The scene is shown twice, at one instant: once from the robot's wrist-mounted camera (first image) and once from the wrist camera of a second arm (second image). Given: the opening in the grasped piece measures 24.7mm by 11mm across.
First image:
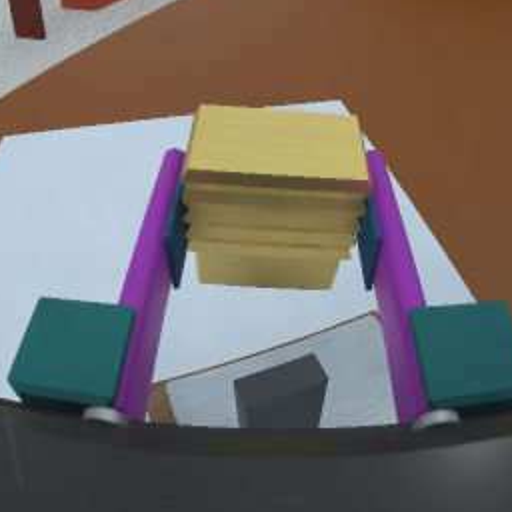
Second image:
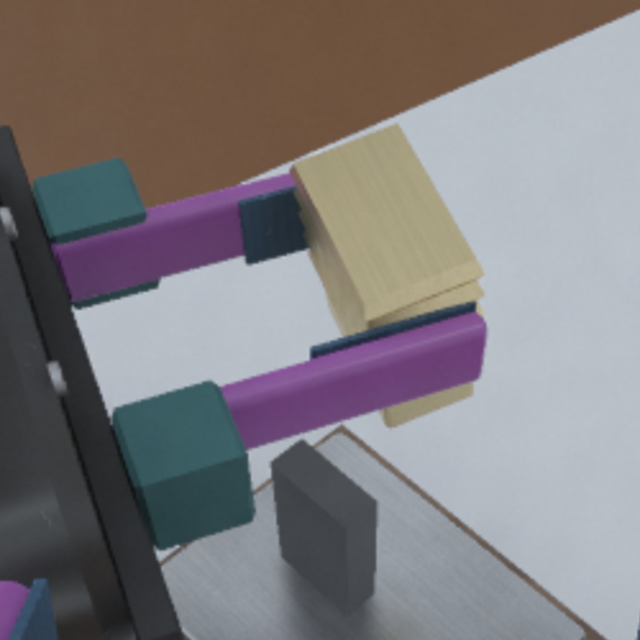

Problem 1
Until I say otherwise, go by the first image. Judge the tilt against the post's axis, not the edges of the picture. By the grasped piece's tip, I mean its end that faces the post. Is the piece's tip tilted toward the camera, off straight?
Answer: No.

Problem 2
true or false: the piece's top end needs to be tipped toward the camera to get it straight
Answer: false

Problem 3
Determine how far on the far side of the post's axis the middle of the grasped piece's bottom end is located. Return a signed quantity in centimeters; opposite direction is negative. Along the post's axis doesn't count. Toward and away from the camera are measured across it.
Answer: 1.75
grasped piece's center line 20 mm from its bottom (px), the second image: (390, 280)
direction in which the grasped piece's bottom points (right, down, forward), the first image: [-0.08, 0.76, 0.65]
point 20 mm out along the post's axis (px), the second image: (320, 419)
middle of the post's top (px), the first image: (281, 380)
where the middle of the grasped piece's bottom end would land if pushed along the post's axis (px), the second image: (394, 442)
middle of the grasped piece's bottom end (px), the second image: (399, 349)
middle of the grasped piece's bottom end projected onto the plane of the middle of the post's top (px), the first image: (266, 326)
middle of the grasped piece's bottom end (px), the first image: (265, 257)

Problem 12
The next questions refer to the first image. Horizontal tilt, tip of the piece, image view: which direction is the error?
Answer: Left

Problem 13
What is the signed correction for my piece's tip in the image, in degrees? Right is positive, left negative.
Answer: 4°
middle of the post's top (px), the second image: (323, 481)

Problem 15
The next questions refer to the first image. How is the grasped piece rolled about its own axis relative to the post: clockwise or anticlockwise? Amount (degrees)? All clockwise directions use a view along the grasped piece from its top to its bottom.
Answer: clockwise, 23°

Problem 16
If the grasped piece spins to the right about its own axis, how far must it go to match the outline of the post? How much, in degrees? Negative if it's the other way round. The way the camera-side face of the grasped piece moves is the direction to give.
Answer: 23
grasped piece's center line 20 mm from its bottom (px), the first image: (272, 202)
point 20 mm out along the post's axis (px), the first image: (282, 337)

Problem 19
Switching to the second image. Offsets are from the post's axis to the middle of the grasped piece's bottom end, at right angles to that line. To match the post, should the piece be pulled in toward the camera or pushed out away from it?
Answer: Pulled in

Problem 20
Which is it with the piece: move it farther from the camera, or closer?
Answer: Move it closer to the camera, 10.2 mm.
